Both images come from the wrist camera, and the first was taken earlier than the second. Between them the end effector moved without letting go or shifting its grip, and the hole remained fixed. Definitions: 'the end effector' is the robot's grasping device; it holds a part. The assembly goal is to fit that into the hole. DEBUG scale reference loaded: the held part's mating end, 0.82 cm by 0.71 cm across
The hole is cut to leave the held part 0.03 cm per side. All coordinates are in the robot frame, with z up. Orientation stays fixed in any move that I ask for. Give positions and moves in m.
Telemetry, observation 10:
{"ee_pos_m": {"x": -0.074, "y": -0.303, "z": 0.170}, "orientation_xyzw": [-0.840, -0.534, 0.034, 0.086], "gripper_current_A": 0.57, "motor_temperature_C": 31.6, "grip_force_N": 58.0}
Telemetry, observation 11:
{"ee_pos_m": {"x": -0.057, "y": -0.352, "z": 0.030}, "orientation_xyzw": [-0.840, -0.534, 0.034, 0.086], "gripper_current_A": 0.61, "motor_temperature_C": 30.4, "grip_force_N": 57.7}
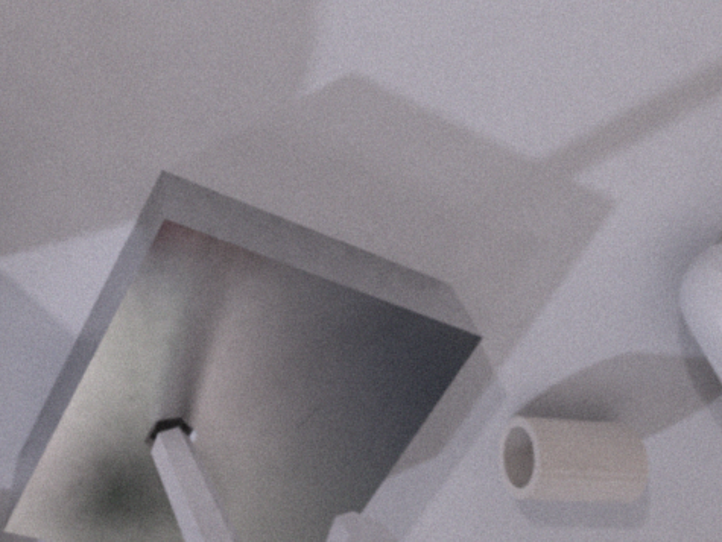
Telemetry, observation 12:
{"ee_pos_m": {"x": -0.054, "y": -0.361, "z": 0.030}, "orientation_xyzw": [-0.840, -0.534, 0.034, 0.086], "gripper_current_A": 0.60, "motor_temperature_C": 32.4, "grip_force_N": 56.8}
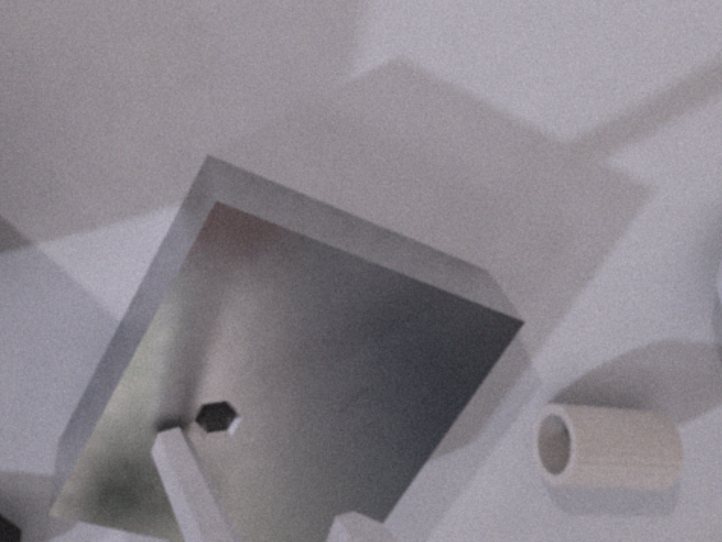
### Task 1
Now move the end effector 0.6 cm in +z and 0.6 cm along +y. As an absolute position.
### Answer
{"x": -0.054, "y": -0.355, "z": 0.036}
